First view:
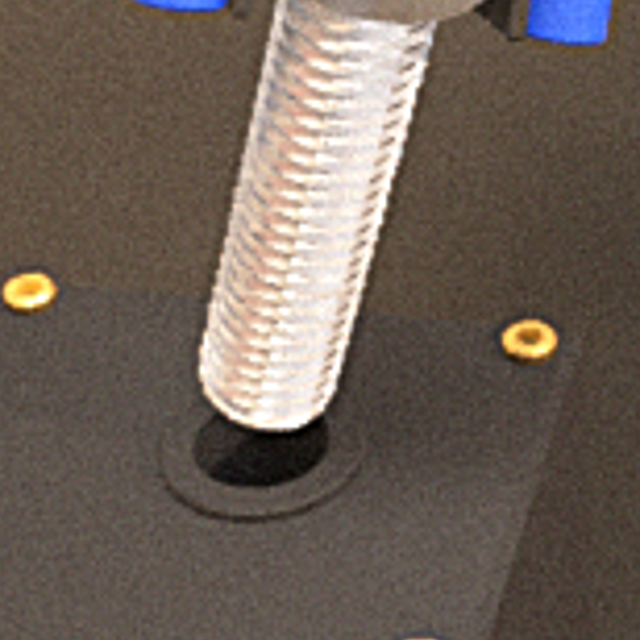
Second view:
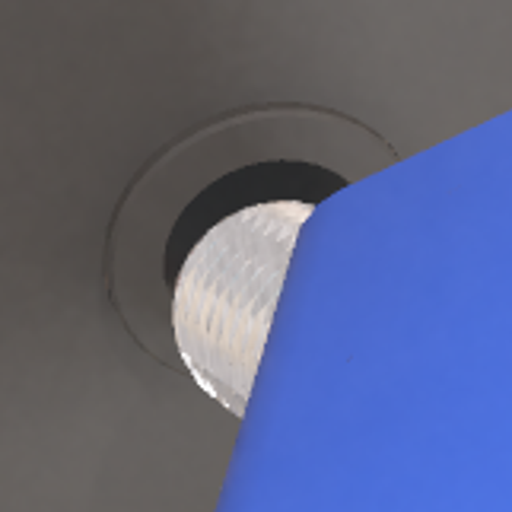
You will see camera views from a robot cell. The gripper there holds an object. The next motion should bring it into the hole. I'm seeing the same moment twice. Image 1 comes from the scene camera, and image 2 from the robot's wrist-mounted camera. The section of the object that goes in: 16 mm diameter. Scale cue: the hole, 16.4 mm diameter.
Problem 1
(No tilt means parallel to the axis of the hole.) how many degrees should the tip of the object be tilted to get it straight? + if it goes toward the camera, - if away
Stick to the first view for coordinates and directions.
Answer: +13°
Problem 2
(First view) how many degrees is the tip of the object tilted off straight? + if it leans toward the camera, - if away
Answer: -13°
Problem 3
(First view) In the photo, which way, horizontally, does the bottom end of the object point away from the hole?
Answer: Left
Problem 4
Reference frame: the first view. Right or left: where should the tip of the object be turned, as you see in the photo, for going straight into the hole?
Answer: right
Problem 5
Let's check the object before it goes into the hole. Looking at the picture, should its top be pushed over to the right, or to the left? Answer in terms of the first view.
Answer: Left
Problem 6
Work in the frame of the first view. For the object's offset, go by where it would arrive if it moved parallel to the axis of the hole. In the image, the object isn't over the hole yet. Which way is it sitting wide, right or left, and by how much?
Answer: Right, 1.4 mm
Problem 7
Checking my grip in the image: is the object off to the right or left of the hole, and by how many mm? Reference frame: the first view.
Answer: Right, 1.4 mm
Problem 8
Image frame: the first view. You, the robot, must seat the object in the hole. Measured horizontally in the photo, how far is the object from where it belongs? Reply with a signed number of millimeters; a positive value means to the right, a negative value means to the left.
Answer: +1.4 mm
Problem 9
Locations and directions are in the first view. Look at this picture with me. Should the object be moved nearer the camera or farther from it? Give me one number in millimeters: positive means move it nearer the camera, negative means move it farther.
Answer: +1.3 mm
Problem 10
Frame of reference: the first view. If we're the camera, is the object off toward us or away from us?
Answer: away from us
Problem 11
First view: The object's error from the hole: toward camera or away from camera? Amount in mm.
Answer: Away from camera, 1.3 mm.
